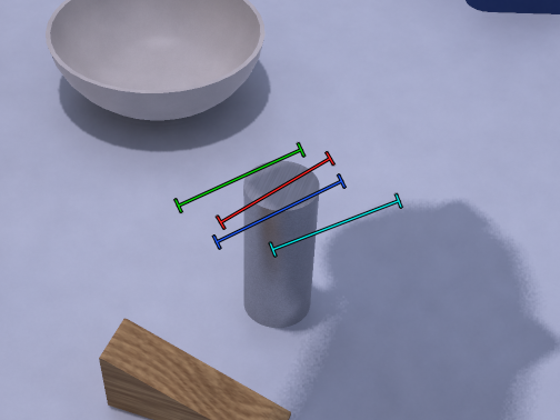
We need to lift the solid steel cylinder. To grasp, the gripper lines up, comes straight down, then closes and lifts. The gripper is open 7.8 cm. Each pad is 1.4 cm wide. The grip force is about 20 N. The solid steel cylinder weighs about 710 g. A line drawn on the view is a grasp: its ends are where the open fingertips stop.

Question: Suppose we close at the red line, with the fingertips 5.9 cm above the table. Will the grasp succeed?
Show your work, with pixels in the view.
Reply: Open fingertips: [220, 222] and [330, 158]
Way in: clear.
The fingers overlap it by 2.6 cm from their tips.
They only catch its edge, so the first finger pushes it aside.
Answer: No
